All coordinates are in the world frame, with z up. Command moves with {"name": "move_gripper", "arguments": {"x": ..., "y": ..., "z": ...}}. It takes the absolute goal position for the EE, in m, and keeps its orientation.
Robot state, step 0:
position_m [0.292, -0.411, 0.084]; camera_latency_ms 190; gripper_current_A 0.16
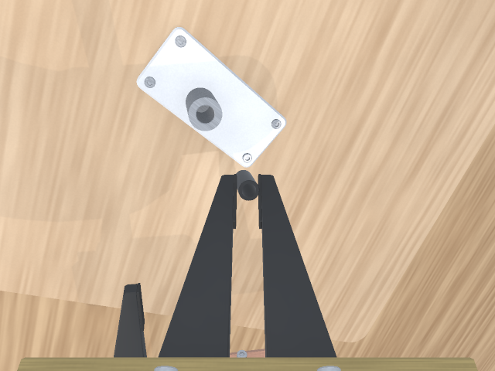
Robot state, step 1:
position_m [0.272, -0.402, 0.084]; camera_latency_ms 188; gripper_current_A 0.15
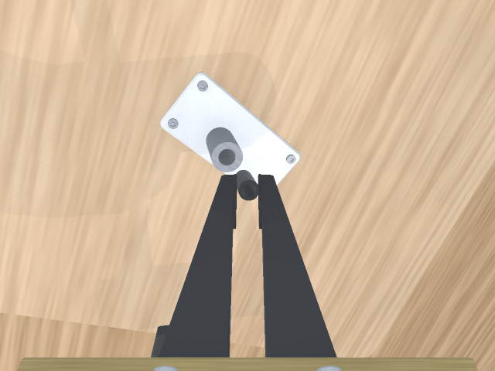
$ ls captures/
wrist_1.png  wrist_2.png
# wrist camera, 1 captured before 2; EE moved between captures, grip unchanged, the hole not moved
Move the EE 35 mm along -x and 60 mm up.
{"name": "move_gripper", "arguments": {"x": 0.237, "y": -0.402, "z": 0.144}}
